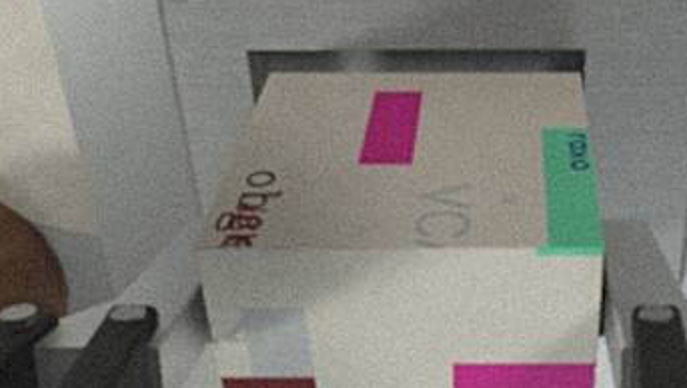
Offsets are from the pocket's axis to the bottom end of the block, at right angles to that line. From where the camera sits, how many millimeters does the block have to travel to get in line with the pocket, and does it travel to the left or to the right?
1.9 mm, to the left
